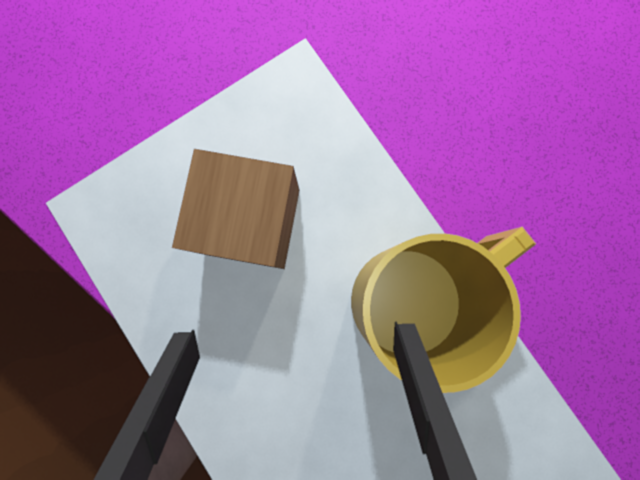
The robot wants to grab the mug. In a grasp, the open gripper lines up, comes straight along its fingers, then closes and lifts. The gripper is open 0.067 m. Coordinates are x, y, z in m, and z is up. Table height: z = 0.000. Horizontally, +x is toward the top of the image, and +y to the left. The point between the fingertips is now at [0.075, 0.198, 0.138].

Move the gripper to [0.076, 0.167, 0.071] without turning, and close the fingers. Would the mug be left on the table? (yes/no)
no

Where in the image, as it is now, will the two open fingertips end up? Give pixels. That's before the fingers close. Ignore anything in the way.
[301, 319] and [430, 314]

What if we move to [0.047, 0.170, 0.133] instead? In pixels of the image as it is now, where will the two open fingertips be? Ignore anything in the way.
[281, 421] and [474, 414]

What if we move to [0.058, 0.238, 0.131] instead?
[92, 386] and [279, 379]
